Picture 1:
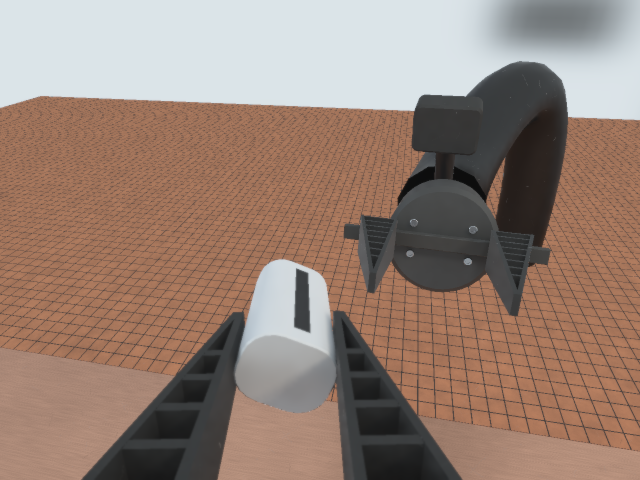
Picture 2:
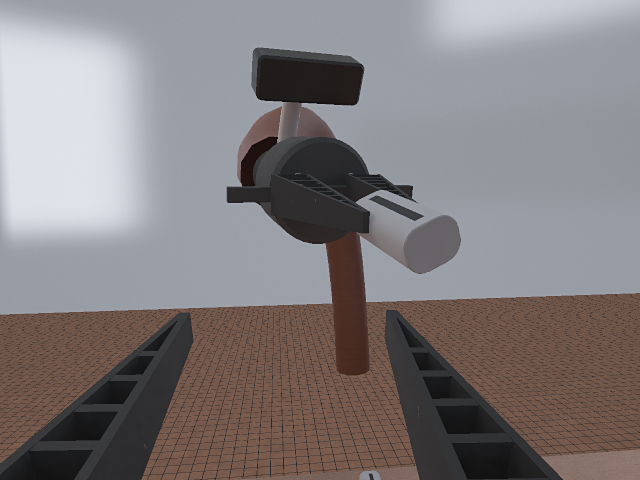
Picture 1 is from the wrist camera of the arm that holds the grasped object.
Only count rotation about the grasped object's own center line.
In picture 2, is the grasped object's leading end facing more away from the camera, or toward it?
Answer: Toward
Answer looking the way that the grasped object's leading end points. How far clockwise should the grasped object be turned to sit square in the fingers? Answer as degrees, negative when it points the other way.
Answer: -24
